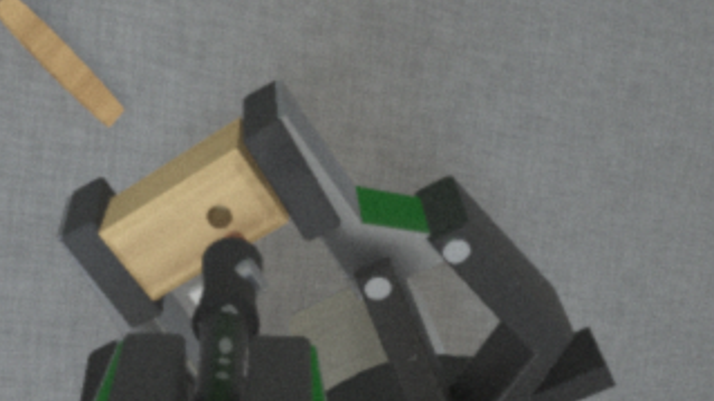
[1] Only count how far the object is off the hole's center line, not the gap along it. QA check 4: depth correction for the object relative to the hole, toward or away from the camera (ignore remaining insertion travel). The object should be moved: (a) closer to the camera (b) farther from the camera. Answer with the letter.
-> b
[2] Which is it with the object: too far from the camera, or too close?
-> Too close to the camera, 3.0 mm.
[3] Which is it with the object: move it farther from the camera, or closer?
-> Move it farther from the camera, 3.0 mm.
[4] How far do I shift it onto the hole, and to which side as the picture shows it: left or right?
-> 2.9 mm to the left
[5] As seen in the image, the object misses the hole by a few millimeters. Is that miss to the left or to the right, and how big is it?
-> To the right, 2.9 mm
